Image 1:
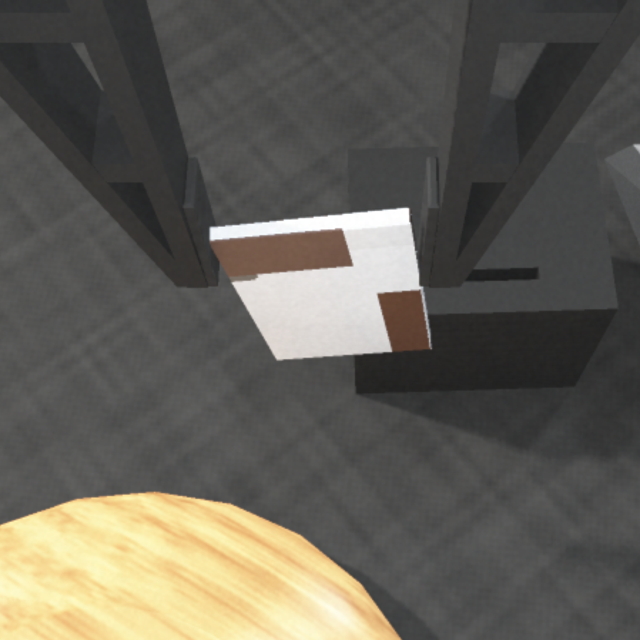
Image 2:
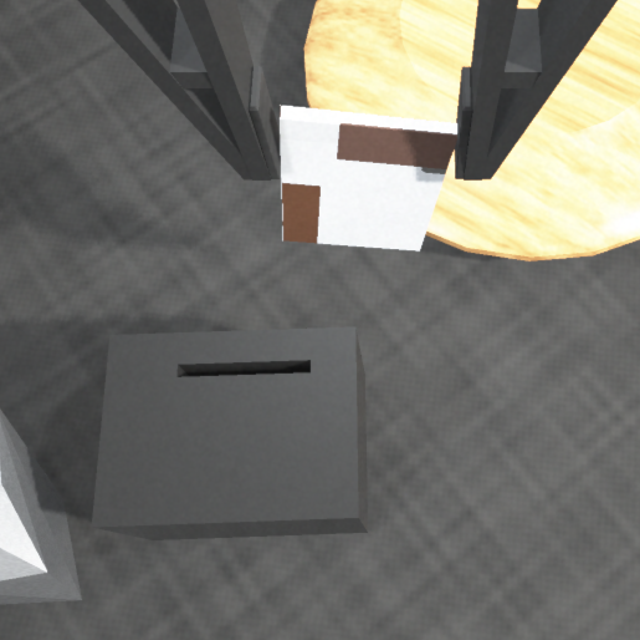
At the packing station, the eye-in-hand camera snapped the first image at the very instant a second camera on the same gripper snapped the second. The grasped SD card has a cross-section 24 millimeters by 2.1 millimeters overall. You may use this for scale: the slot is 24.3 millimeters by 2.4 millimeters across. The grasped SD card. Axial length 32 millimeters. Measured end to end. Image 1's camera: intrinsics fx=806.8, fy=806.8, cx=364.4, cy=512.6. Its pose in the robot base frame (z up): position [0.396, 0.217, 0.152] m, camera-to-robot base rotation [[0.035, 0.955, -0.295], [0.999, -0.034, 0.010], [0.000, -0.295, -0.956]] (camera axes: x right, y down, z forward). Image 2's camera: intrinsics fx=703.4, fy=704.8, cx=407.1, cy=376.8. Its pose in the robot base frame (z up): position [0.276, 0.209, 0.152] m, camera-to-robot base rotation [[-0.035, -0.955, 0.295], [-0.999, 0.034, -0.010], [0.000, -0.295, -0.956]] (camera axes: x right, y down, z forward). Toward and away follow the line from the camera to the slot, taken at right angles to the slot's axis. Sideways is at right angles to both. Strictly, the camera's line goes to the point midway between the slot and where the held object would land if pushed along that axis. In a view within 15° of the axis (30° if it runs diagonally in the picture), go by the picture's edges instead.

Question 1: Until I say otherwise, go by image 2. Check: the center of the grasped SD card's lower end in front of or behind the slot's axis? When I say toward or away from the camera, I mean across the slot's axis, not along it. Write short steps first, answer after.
Image 2: leading end at (352, 241), slot at (244, 368)
Image 1: leading end at (353, 348), slot at (469, 275)
Let g be the gap along the axis, d the offset away from image 2's camera, and s the offset to the right in image 2
s ≈ 26.1 mm
In image 2 it looks 7.6 mm out along the axis: 0.37 g + 0.89 d - 0.25 s = 7.6
In image 1 it looks -13.9 mm out along the axis: 0.56 g - 0.68 d - 0.47 s = -13.9
Solving: g = 10.9 mm, d = 11.4 mm
=> Behind
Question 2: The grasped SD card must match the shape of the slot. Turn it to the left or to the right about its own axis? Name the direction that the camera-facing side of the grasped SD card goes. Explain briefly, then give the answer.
Across its leading end, its midline runs from (283, 236) to (419, 246)
Matched to the slot, that would run from (283, 238) to (419, 244)
So it's rolled about 2° to the left
=> Right
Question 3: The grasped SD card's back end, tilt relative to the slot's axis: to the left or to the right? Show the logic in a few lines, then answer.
Leading end at (352, 241)
30 mm back along its center line: (369, 129)
If it were straight, that would be at (335, 134)
The difference has a component of 33.5 px to the right
At about 7.27 px/mm, that's 33.5 / 7.27 = 4.6 mm
Its back end leans asin(4.6 / 30) = 9° that way, so its leading end points to the left
=> Right
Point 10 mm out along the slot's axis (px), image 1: (477, 240)
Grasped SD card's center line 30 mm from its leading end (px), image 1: (311, 234)
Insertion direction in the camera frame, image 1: [0.00, 0.29, 0.96]
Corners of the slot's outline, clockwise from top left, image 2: (177, 364), (310, 360), (310, 372), (176, 377)
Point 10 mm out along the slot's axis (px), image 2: (230, 350)
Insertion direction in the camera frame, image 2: [0.00, 0.29, 0.96]
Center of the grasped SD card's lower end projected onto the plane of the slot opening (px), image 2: (356, 268)
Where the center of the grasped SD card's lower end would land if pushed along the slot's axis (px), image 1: (353, 380)
